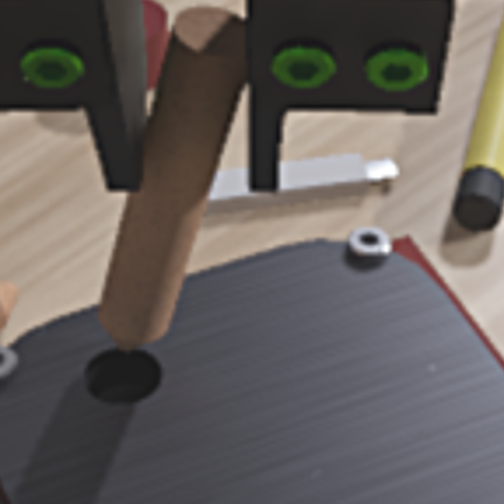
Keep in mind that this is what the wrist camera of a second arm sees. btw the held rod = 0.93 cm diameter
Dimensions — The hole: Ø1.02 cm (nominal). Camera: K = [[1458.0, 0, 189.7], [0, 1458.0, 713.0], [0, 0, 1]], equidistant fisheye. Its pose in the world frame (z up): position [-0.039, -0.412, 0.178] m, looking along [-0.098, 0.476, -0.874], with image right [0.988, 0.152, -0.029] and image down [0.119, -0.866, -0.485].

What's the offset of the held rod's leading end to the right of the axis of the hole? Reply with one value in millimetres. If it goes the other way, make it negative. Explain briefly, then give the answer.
Lower end at (125, 344), hole at (122, 375)
Gap along the axis ≈ 0.4 mm
Pushed straight in, it lands at (125, 346)
Its miss has a component of 5.0 px right
Scale that way ≈ 7.77 px/mm
Offset = 5.0 / 7.77 = 0.6 mm
=> 0.6

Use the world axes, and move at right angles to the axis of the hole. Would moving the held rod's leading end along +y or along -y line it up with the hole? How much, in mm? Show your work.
Move right ≈ -0.6 mm, along [0.97, 0.25, 0.00]
Move to the far side ≈ -5.0 mm, along [-0.25, 0.97, 0.00]
y: -0.6 × 0.25 + -5.0 × 0.97 = -5.0 mm
=> 5.0 mm -y

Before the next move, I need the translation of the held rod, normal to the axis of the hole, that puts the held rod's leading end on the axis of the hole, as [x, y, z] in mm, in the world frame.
[0.6, -5.0, 0.0]

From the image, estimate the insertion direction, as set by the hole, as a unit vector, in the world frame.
[0.00, 0.00, -1.00]

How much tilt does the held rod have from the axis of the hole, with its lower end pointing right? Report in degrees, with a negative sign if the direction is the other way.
-14

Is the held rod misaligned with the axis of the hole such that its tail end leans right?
Yes

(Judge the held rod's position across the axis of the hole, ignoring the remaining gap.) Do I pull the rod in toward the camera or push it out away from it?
Pull it in toward the camera, 5.0 mm.

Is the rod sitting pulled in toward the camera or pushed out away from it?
Pushed out away from the camera, 5.0 mm.

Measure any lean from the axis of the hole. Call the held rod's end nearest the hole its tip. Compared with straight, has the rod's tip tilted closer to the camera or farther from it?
Farther from the camera.

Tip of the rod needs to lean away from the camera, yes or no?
No
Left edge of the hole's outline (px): (83, 379)
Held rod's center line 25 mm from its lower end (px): (164, 206)
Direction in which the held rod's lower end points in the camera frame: [-0.22, 0.45, 0.86]
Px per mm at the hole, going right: 7.8
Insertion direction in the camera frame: [0.03, 0.48, 0.87]
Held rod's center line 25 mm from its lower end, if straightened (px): (111, 199)
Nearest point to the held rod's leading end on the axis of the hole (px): (122, 372)
